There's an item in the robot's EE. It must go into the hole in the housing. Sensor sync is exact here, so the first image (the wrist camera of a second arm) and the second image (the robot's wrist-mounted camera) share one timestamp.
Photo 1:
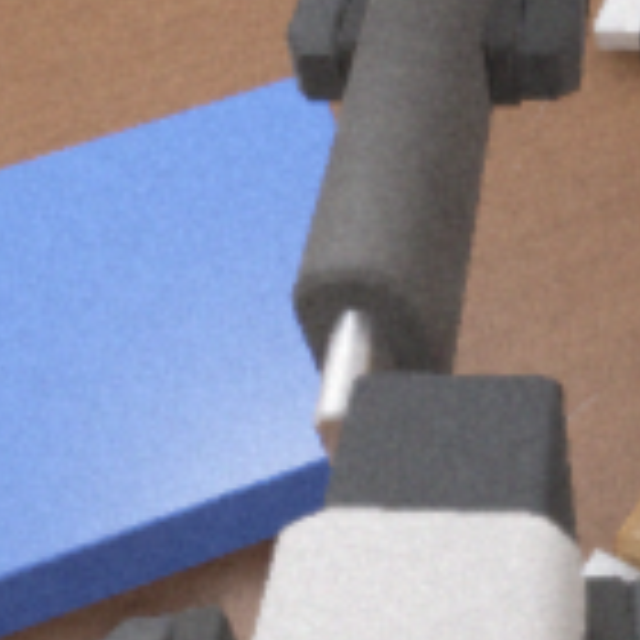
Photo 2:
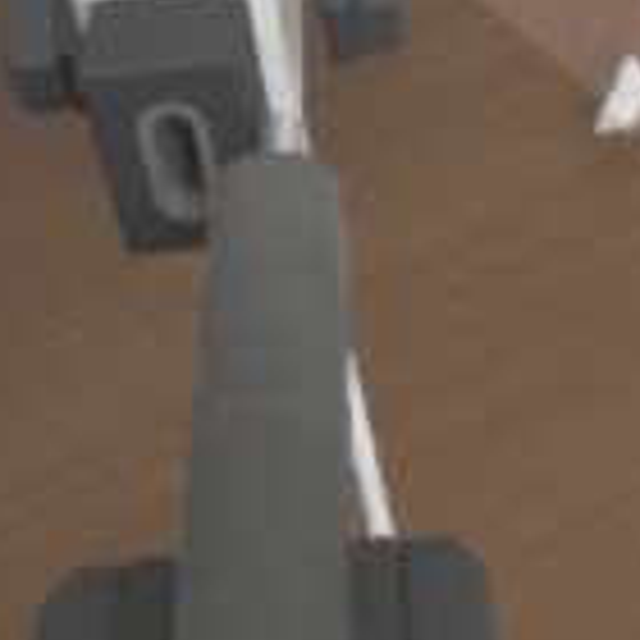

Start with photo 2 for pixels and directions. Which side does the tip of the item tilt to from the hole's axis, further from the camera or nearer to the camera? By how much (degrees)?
3° further
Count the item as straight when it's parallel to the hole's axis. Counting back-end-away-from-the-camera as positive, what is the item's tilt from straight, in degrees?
-3 degrees
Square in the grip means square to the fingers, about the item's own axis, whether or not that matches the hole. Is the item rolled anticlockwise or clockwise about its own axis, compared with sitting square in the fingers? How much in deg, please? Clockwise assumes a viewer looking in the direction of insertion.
3° clockwise
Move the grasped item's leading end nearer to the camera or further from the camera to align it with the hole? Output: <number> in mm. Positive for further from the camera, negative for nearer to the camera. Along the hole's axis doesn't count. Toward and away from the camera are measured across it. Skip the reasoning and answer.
+1.3
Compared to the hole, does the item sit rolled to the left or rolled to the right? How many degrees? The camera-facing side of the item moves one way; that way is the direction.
4° right
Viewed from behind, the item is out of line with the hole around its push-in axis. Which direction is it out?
Clockwise
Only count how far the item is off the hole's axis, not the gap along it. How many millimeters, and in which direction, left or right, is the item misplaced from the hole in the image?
6.5 mm, right
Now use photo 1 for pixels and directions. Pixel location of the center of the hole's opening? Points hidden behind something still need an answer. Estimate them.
(473, 468)
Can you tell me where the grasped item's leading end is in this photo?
(348, 461)
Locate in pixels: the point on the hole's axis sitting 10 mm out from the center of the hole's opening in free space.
(494, 322)
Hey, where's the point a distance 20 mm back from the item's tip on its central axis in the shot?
(405, 187)
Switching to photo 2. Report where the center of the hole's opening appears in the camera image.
(181, 164)
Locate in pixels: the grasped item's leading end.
(284, 158)
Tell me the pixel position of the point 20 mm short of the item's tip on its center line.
(276, 399)
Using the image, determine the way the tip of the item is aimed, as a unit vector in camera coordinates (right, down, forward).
[-0.05, -0.59, 0.81]
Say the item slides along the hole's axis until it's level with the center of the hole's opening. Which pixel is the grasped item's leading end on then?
(284, 155)
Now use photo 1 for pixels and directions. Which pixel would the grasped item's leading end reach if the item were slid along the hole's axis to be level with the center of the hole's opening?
(347, 466)
